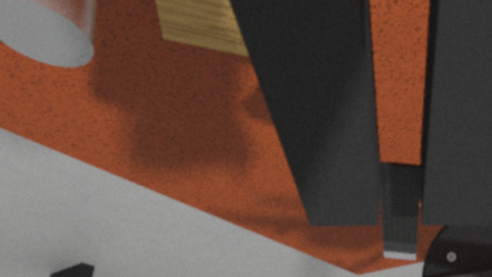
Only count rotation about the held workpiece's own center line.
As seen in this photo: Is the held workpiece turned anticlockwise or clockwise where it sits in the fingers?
clockwise
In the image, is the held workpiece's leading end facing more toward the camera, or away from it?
away
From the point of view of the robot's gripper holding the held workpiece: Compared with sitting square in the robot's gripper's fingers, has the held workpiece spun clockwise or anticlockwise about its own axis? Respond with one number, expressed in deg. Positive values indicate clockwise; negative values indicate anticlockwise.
6
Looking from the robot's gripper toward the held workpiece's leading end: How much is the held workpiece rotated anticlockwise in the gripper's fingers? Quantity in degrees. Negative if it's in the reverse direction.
-6
